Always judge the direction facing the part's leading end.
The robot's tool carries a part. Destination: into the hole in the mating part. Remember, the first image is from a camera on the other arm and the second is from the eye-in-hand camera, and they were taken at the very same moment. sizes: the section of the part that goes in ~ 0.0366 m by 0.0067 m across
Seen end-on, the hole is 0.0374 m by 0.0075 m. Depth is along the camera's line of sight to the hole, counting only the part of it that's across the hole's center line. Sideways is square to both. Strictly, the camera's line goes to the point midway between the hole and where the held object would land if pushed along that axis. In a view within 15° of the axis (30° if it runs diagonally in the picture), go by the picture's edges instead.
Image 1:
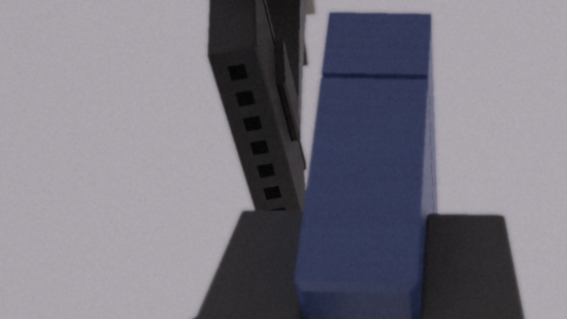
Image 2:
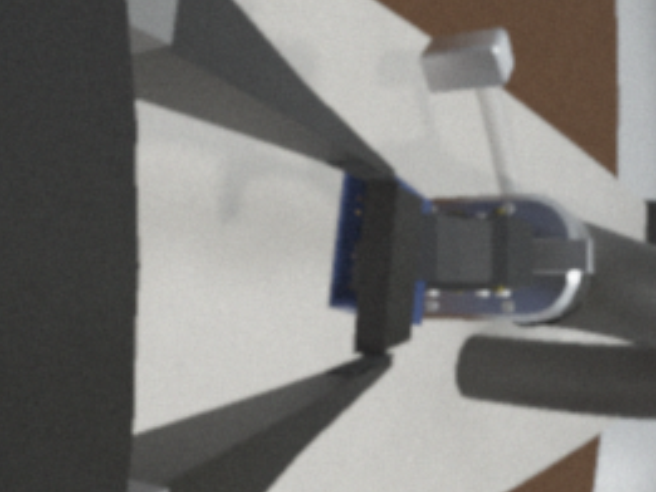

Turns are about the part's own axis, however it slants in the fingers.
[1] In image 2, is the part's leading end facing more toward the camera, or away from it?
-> away
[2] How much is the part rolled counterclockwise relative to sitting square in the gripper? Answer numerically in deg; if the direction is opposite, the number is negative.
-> 5
